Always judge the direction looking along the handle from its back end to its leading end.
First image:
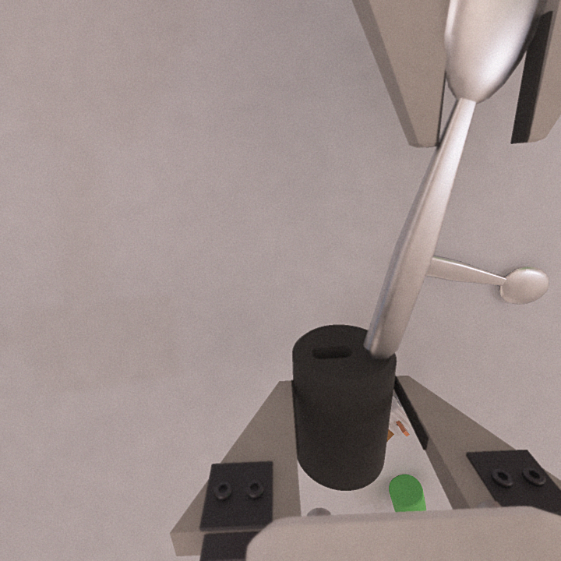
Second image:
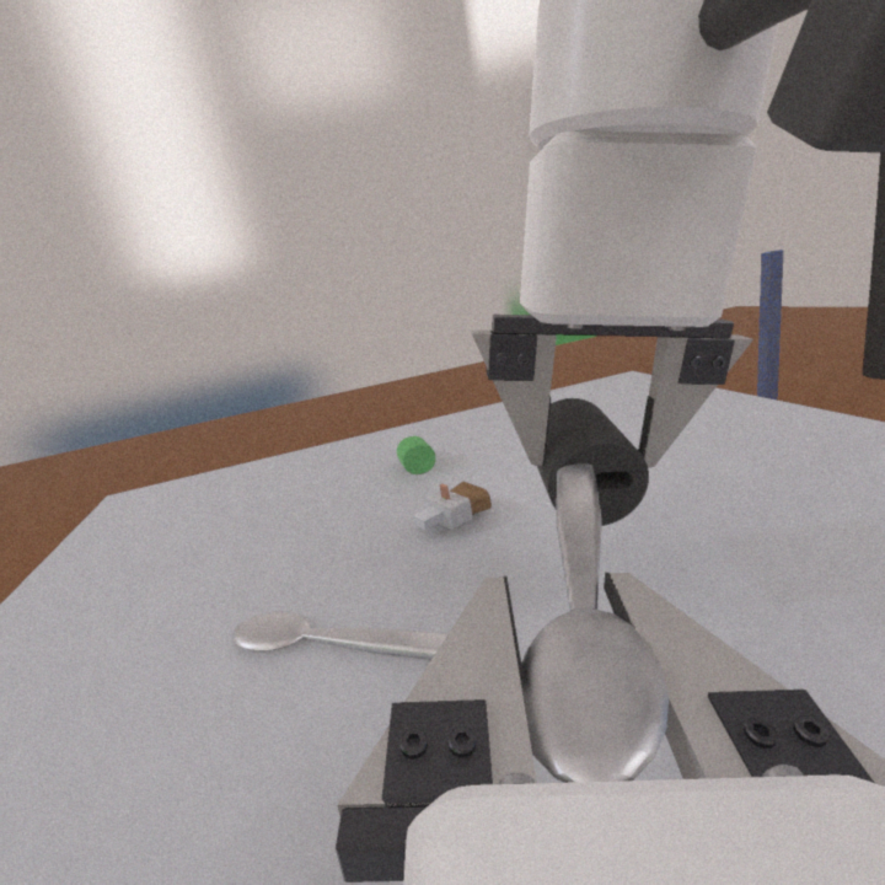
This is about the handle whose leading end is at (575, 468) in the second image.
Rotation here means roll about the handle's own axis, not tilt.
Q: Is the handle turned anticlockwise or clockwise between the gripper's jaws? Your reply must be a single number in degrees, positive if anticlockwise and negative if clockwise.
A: 12

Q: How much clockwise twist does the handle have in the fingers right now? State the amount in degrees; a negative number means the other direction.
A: -12
